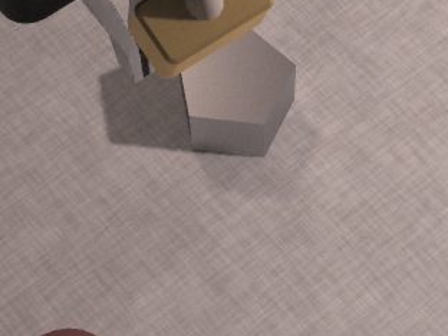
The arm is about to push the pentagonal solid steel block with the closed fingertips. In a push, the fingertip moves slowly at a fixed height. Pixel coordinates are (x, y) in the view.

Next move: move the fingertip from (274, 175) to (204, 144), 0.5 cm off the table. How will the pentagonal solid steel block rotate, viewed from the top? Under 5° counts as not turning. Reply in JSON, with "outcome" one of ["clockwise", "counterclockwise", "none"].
{"outcome": "clockwise"}
